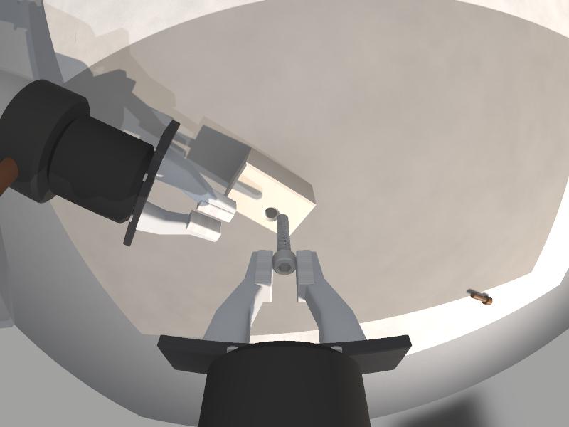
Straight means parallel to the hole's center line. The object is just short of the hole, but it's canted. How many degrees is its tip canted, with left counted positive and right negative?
+1.7°
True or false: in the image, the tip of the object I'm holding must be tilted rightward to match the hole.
True
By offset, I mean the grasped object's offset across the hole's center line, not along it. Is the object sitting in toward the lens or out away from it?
in
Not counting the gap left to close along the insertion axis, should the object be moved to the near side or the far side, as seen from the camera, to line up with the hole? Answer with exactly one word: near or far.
far
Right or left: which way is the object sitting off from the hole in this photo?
right
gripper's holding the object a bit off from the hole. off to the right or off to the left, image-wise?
to the right
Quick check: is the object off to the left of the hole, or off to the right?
It's off to the right.
